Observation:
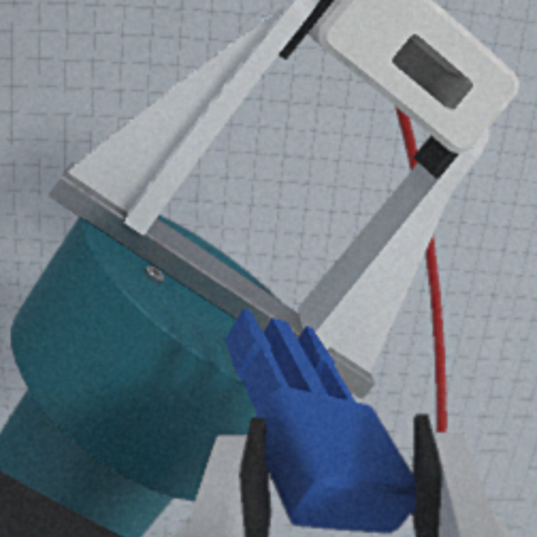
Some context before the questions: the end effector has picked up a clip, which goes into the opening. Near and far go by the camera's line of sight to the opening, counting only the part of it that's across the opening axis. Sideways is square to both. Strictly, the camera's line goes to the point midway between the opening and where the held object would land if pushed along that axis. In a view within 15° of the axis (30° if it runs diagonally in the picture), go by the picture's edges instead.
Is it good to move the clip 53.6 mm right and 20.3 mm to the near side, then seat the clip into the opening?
Not yet. Tilt the clip's rear end 7 deg left and 17 deg to the near side, pivoting on its leading end. Roll it 10 deg clockwise, as seen from its rear end. Then make that move, and guide it straight in.
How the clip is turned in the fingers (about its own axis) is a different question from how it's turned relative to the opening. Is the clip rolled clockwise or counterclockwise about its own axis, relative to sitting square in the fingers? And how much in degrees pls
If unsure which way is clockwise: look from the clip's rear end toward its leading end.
34 deg clockwise
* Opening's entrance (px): (433, 72)
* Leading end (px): (269, 334)
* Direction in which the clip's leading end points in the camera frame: [-0.36, -0.57, 0.74]
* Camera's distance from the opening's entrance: 16.8 cm
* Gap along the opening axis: 31.3 mm
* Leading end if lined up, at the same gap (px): (478, 98)
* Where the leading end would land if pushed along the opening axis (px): (261, 270)
